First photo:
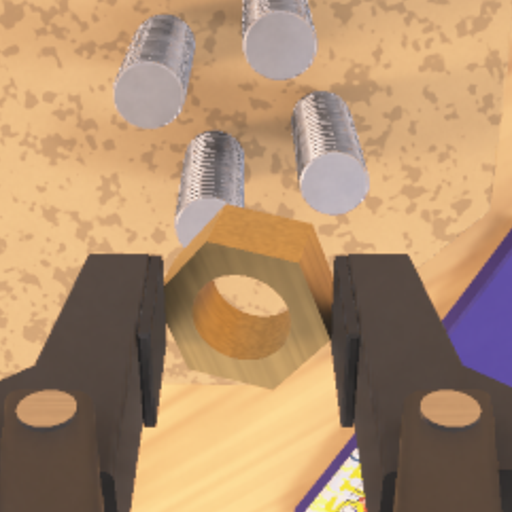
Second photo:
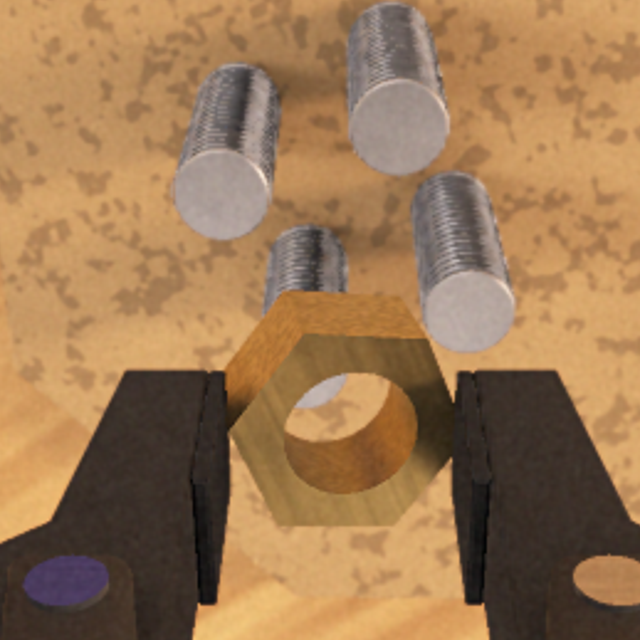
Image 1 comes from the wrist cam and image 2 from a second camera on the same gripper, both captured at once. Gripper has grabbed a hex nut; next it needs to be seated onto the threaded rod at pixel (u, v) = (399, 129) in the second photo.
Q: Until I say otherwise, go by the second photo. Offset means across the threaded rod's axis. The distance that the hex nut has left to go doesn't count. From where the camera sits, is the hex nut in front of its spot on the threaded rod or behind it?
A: behind
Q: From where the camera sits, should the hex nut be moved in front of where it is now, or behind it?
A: in front
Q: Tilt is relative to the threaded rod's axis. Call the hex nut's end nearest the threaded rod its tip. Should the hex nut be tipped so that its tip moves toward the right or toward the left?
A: Its tip should move toward the right.
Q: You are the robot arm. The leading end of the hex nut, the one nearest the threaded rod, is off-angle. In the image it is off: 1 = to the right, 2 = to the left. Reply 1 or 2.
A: 2
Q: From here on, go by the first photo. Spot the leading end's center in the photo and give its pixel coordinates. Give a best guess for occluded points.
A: (258, 276)
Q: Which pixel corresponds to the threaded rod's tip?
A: (208, 229)
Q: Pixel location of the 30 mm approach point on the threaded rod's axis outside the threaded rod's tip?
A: (199, 340)
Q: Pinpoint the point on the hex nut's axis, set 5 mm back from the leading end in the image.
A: (248, 300)
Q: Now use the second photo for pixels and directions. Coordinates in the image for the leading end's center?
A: (327, 385)
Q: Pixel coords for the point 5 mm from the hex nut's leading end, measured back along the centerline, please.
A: (341, 413)
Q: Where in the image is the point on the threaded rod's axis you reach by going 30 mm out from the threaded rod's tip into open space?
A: (413, 260)
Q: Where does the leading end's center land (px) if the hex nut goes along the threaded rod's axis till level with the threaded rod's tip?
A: (330, 223)
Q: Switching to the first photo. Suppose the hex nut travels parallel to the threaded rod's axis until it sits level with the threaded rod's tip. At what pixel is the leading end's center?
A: (256, 165)
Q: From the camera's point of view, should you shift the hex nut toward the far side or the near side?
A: The far side
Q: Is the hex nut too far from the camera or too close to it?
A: Too close to the camera, by 9.9 mm.
